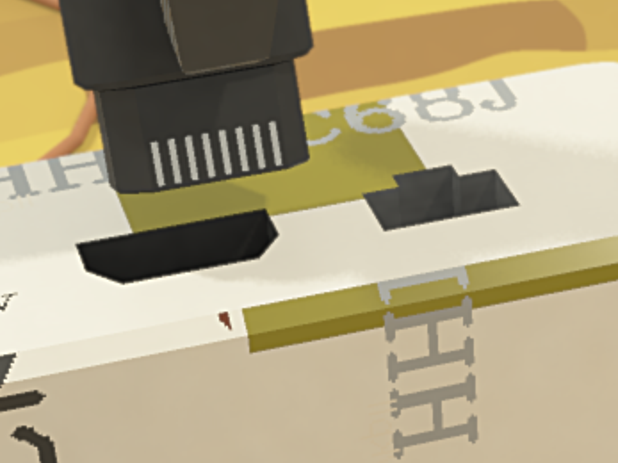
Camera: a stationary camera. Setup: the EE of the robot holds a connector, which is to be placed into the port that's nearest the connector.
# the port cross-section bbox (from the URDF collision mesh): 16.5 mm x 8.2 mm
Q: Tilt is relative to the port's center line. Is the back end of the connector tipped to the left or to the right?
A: left

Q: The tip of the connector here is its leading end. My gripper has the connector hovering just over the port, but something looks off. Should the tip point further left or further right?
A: Further left.

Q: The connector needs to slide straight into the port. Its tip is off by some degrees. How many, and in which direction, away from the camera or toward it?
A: 21 degrees, toward the camera.

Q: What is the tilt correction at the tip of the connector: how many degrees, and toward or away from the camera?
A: 21° away from the camera

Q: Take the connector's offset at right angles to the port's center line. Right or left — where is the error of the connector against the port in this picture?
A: Right

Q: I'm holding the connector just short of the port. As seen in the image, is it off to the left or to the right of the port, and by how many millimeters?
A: To the right, 3.3 mm

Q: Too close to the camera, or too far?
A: Too far.

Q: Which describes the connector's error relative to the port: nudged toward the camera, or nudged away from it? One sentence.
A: It's nudged away from the camera.
